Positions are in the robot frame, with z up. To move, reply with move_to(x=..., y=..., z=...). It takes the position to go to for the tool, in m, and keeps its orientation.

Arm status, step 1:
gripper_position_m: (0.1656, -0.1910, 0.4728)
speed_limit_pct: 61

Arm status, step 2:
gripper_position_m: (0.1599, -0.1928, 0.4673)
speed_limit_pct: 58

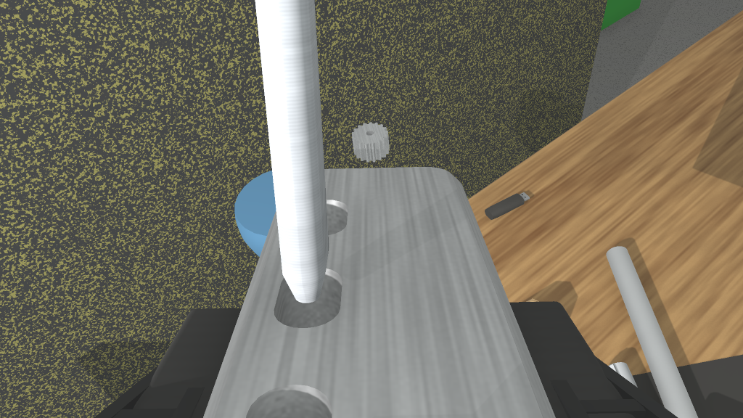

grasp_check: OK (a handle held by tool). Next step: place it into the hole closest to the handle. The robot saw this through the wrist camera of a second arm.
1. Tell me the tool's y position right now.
-0.1928
